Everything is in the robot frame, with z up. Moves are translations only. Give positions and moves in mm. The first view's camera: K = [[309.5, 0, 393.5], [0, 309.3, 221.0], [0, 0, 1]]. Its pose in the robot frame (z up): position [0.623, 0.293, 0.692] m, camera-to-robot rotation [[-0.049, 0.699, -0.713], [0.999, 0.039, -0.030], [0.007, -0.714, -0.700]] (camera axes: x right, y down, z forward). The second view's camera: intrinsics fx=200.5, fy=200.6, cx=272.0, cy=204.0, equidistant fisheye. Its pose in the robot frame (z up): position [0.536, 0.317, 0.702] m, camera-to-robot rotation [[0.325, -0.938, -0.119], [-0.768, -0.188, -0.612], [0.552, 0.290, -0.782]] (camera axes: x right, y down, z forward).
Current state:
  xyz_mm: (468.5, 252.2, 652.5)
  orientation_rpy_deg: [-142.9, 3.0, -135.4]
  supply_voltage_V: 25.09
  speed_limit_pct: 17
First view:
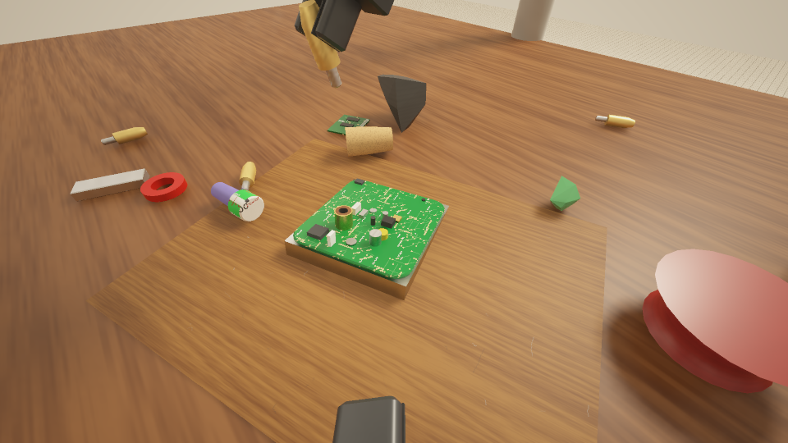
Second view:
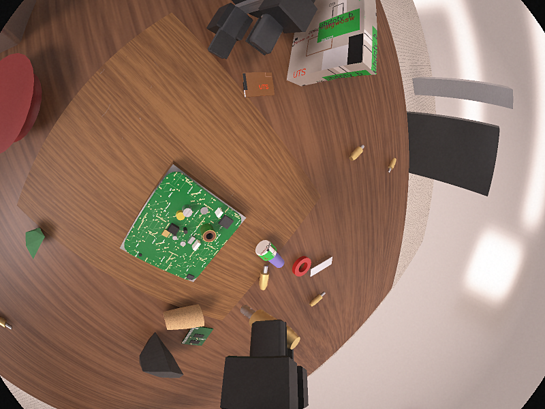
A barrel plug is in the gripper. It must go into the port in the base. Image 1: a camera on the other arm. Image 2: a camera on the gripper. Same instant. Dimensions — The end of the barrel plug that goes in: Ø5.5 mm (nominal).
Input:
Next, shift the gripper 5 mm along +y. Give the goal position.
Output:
(468.5, 257.2, 652.5)

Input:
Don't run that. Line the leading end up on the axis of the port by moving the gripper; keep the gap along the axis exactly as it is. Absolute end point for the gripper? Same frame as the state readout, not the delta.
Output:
(469.2, 252.3, 652.6)

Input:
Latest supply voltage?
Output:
25.09 V
